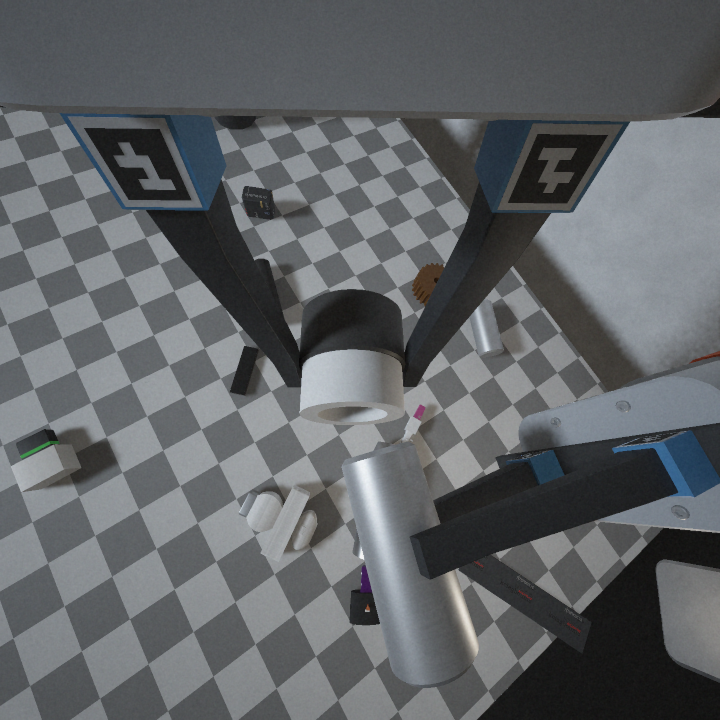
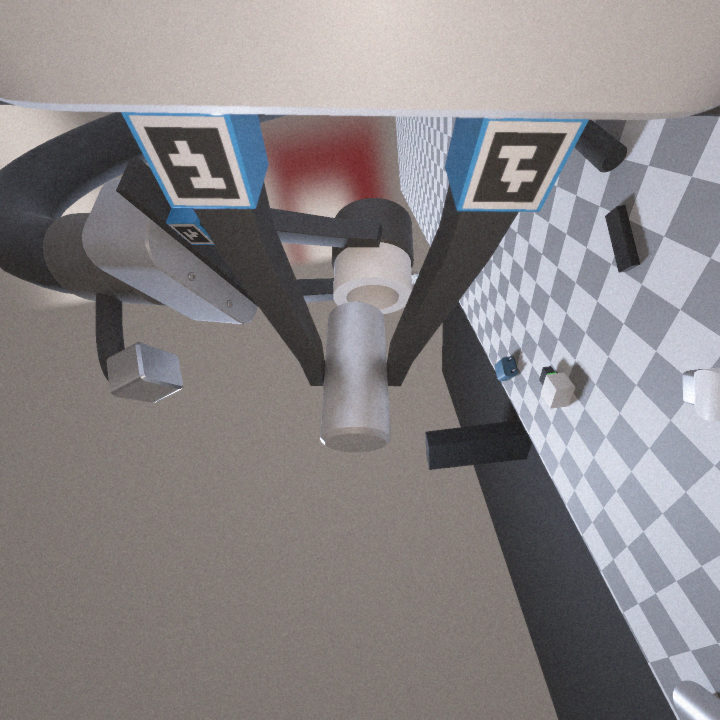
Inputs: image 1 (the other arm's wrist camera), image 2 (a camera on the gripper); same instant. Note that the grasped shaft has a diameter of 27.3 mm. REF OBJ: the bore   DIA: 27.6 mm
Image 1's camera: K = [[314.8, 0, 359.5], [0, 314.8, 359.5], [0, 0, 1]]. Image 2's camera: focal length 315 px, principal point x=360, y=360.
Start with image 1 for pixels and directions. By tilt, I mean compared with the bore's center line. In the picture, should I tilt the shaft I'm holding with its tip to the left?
No
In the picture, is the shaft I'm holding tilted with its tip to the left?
Yes
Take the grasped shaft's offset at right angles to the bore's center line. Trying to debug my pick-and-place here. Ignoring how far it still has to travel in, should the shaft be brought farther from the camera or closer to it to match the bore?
Farther
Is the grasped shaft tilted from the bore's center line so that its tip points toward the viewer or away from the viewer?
toward
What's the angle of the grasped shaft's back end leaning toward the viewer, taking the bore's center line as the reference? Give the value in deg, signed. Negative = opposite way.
-5
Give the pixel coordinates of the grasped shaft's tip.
x=376, y=450
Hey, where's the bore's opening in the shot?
x=352, y=415
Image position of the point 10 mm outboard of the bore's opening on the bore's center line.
x=352, y=441
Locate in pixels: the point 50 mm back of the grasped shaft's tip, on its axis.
x=422, y=611
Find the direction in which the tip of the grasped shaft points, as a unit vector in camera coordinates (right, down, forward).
[-0.27, -0.92, 0.30]
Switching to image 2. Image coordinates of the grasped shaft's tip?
x=356, y=318
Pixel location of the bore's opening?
x=372, y=298
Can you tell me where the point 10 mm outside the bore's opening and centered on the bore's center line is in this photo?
x=372, y=315
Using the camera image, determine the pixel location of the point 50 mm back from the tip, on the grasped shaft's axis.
x=355, y=414
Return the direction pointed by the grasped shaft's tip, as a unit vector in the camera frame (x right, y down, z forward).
[0.00, -0.85, 0.53]
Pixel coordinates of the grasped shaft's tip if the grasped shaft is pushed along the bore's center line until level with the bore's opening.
x=356, y=291
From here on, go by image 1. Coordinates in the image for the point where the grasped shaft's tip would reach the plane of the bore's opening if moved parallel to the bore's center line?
x=375, y=411
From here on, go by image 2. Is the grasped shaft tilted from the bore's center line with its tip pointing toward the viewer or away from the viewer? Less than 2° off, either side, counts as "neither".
away
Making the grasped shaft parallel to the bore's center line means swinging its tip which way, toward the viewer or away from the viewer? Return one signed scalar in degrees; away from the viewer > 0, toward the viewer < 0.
-15
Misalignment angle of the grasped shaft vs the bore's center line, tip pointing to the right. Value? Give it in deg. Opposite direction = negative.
-1
